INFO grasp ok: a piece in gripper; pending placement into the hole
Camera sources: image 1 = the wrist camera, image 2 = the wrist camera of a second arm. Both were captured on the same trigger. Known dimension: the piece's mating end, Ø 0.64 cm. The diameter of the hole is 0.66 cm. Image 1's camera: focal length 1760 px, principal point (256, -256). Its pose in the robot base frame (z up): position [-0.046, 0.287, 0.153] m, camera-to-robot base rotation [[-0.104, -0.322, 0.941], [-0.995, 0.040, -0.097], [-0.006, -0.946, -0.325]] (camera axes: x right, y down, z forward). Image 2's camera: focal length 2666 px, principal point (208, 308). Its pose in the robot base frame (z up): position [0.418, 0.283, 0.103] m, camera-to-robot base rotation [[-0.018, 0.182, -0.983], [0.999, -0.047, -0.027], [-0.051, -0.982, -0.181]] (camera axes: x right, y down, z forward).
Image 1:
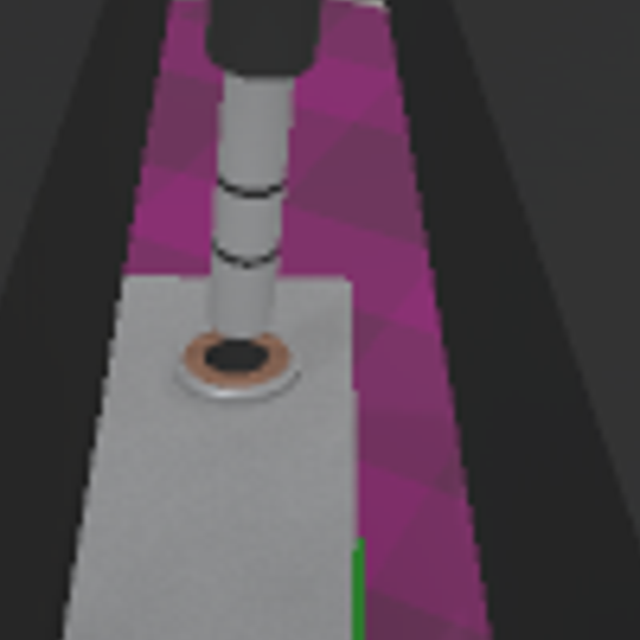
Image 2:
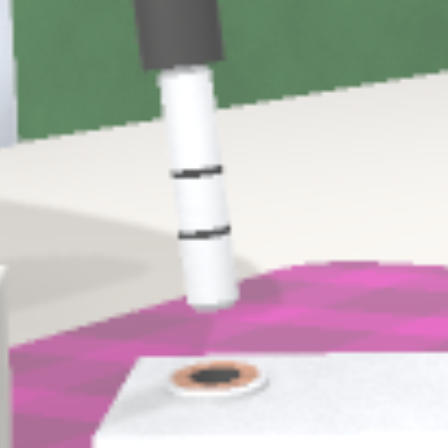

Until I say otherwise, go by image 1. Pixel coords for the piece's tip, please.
(239, 325)
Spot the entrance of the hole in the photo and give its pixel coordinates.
(236, 356)
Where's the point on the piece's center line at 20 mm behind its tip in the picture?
(253, 146)
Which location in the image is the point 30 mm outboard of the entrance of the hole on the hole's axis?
(235, 77)
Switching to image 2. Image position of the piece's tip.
(214, 307)
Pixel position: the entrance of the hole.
(215, 375)
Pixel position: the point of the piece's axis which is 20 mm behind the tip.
(193, 146)
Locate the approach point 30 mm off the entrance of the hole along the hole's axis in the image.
(198, 135)
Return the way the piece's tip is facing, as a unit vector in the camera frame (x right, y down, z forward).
[0.12, 0.98, 0.16]
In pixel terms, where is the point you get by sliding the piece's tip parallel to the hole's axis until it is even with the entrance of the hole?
(218, 361)
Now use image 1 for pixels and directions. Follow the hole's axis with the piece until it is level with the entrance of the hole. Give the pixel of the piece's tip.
(239, 389)
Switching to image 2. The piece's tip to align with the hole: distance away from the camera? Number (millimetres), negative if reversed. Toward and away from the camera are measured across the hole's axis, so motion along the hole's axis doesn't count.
-5.7
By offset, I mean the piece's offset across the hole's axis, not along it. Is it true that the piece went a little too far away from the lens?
Yes
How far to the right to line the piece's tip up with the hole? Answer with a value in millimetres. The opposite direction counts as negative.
-0.5
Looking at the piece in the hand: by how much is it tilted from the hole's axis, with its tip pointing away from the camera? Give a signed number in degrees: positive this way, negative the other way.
-7.9
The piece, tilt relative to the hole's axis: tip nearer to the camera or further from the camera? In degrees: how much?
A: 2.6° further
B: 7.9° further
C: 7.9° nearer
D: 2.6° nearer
C
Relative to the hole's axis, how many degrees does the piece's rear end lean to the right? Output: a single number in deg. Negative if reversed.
-3.1
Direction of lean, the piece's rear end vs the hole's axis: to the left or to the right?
left
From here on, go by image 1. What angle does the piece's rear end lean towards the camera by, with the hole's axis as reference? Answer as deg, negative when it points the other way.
7.4
